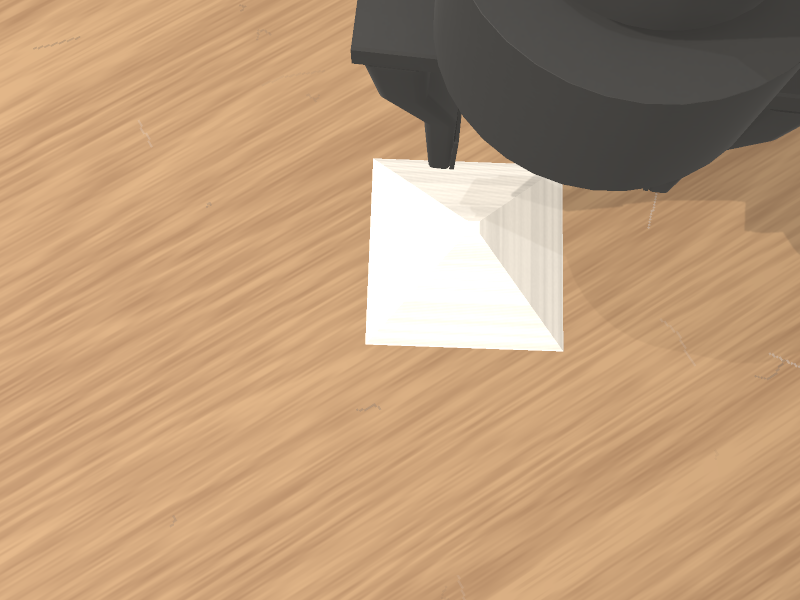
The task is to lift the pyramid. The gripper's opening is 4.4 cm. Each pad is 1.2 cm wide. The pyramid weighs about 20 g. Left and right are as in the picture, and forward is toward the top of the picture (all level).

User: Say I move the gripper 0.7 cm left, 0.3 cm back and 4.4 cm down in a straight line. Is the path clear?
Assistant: No
